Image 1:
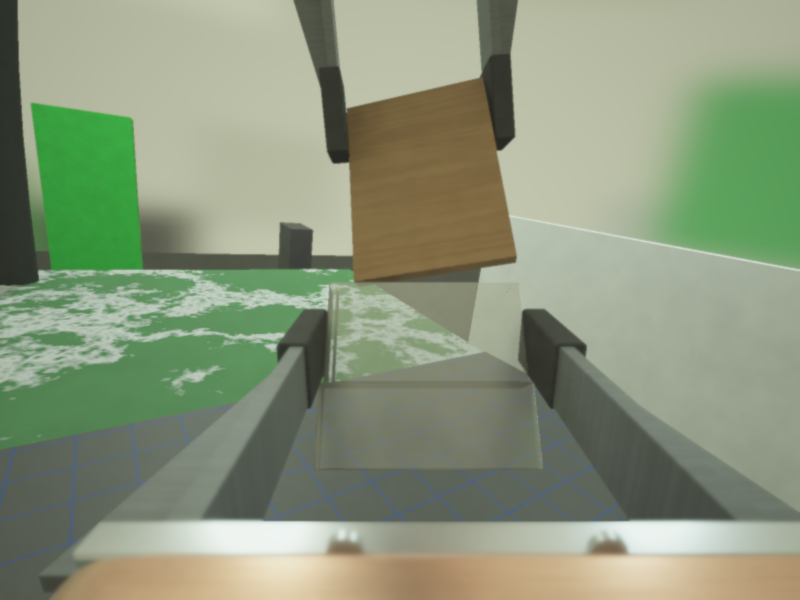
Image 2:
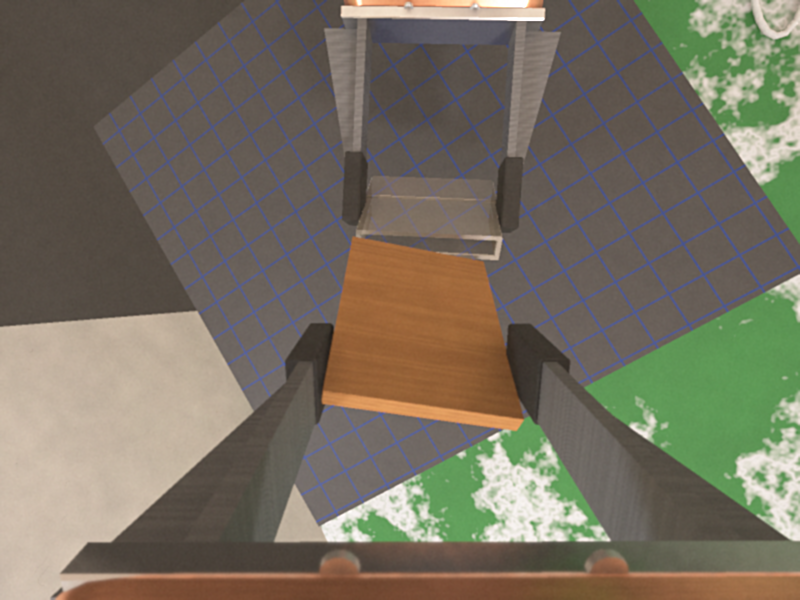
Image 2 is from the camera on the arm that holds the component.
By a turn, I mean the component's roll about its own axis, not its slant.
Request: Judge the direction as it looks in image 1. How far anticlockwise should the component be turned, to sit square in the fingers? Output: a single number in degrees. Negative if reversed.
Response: -12
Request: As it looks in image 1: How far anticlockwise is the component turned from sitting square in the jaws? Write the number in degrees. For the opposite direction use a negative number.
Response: 12
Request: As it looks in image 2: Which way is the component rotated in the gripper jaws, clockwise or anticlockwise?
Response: clockwise
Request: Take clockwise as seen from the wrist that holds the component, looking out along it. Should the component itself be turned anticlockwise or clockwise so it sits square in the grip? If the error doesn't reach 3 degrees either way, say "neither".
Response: anticlockwise
